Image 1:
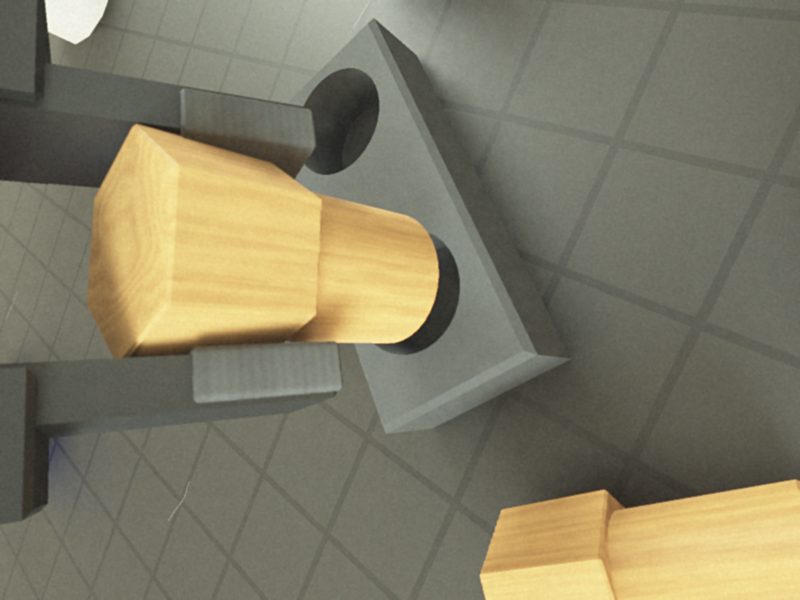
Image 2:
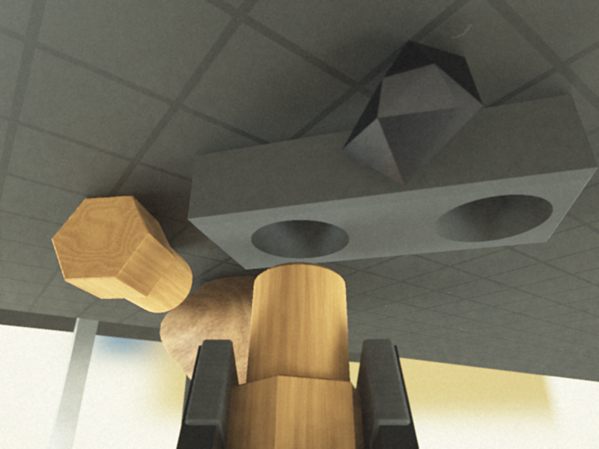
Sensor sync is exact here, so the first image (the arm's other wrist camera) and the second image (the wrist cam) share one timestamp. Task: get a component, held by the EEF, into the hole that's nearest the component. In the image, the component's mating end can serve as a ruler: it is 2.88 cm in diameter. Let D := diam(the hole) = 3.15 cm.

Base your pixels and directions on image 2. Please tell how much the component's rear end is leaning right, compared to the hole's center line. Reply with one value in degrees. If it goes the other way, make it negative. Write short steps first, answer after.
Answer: Tip at [299, 281]
30 mm back along its center line: [298, 377]
If it were straight, that would be at [299, 380]
The difference has a component of 1.6 px left
At about 3.52 px/mm, that's 1.6 / 3.52 = 0.5 mm
Its rear end leans asin(0.5 / 30) = 1° that way, so its tip points right
=> -1
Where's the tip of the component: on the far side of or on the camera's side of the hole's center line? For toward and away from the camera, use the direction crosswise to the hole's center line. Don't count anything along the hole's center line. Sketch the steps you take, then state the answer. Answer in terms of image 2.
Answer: Image 2: tip at [299, 281], hole at [300, 241]
Image 1: tip at [395, 279], hole at [404, 291]
Let g be the gap along the axis, d the offset away from image 2's camera, and s the offset to the right in image 2
s ≈ -0.2 mm
In image 2 it looks 12.8 mm out along the axis: 0.92 g + 0.39 d = 12.8
In image 1 it looks 2.6 mm out along the axis: 0.58 g - 0.73 d + 0.36 s = 2.6
Solving: g = 11.6 mm, d = 5.5 mm
=> Far side
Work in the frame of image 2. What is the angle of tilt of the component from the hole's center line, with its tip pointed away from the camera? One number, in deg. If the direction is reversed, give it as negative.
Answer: 9
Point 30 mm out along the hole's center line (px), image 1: [321, 271]
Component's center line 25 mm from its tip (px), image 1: [305, 267]
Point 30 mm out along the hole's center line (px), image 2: [300, 336]
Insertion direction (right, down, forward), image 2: [0.00, -0.90, 0.43]
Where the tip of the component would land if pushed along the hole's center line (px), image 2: [299, 247]
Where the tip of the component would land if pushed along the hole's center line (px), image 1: [422, 286]
